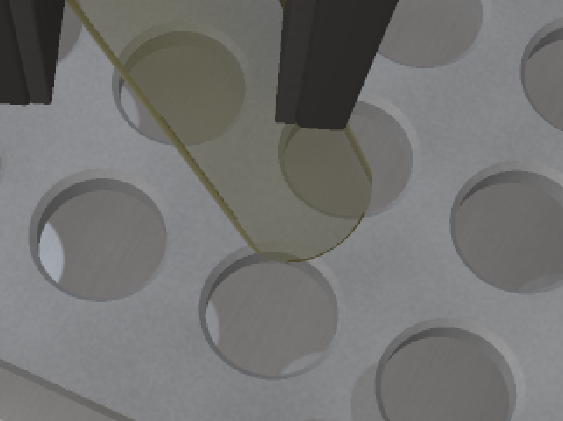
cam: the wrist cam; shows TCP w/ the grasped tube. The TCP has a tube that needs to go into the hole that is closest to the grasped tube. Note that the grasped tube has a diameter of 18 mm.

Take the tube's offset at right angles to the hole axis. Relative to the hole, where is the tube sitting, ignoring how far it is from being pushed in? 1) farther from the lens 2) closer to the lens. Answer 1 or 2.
2

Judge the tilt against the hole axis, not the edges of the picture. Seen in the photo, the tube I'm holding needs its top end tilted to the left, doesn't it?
No

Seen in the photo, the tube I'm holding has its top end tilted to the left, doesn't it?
Yes

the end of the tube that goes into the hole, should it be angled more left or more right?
left

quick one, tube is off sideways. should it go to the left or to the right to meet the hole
to the left
